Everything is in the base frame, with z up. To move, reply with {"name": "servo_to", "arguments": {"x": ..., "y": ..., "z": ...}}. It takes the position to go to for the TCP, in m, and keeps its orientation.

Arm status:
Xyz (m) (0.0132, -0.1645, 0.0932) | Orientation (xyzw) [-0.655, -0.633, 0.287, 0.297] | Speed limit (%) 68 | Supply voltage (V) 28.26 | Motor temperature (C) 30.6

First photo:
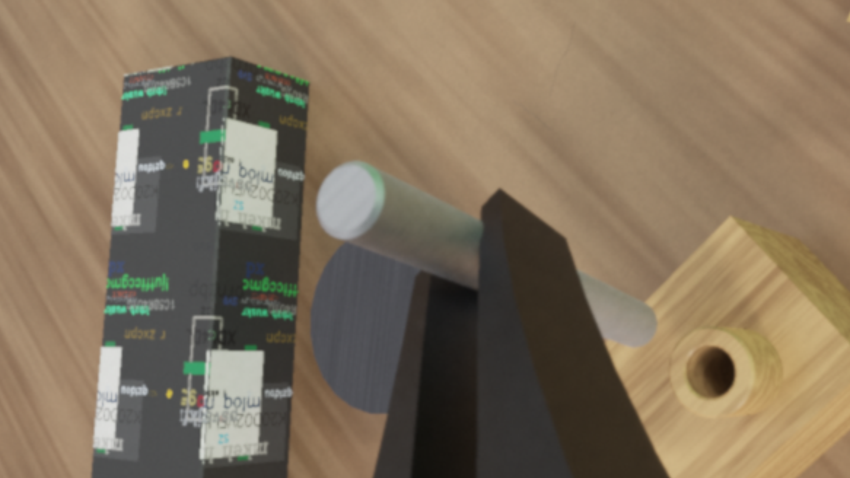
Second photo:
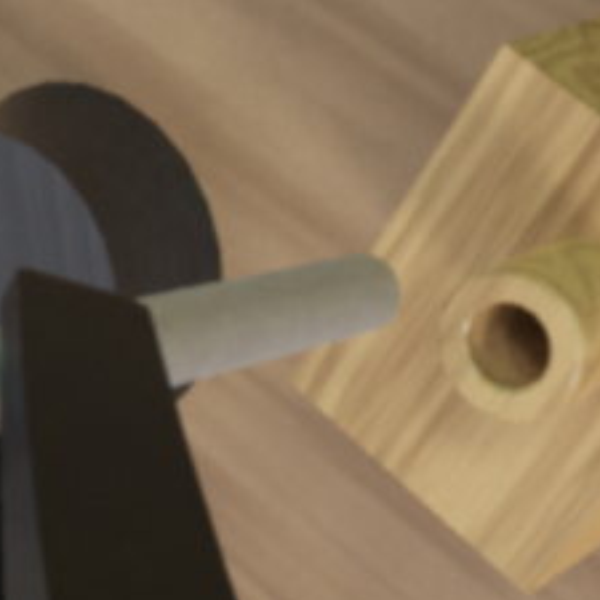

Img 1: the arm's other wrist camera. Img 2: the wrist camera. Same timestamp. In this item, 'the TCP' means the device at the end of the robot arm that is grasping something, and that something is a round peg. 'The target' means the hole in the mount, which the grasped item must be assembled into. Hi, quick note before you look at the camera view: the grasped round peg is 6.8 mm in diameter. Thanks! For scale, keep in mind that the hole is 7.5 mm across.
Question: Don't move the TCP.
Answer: {"name": "servo_to", "arguments": {"x": 0.0132, "y": -0.1645, "z": 0.0932}}
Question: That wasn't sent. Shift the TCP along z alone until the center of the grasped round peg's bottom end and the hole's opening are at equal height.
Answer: {"name": "servo_to", "arguments": {"x": 0.0132, "y": -0.1645, "z": 0.0907}}
